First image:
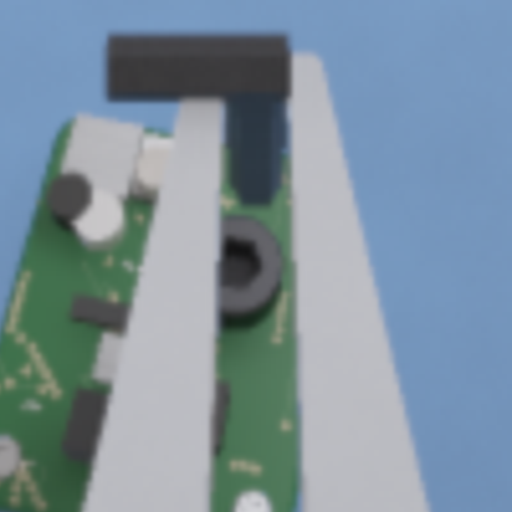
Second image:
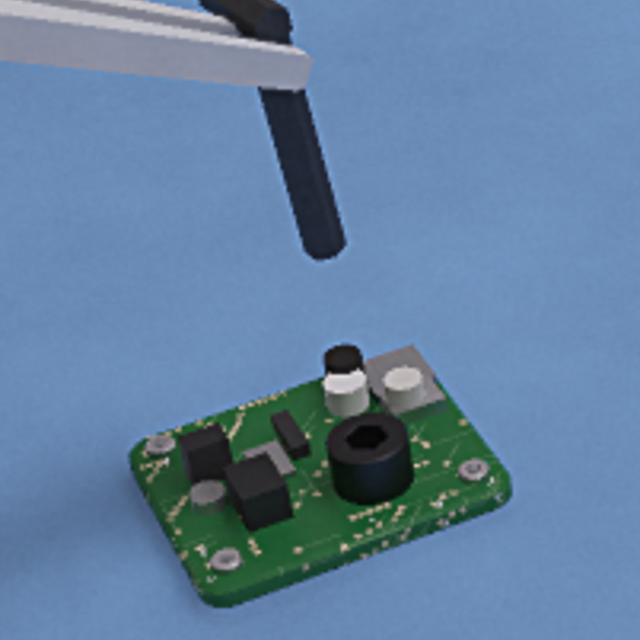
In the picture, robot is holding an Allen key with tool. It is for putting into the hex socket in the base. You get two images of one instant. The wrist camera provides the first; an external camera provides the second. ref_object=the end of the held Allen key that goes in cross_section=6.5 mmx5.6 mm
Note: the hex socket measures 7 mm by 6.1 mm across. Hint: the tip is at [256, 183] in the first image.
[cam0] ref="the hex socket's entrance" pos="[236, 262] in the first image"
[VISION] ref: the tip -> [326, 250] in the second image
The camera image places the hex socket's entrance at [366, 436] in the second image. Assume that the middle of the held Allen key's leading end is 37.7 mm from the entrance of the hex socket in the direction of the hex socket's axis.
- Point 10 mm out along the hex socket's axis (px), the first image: [236, 239]
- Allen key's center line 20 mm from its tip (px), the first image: [256, 132]
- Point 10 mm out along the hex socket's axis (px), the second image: [357, 385]
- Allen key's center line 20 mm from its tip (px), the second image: [295, 139]
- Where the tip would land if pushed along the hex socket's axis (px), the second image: [361, 449]
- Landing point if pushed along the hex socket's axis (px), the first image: [252, 281]
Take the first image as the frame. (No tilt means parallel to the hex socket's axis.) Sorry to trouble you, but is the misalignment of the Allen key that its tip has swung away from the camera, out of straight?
Yes
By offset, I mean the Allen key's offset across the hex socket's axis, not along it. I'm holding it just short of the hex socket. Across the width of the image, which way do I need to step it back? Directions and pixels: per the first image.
To the left.
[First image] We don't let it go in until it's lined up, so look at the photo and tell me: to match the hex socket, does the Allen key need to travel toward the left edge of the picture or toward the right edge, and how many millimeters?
Toward the left edge, 2 mm
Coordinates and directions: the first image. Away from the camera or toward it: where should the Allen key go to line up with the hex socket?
Away from it
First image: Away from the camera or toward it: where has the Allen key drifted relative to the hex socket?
Toward it
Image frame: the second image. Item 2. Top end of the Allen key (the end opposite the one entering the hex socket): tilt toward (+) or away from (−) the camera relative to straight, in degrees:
2°
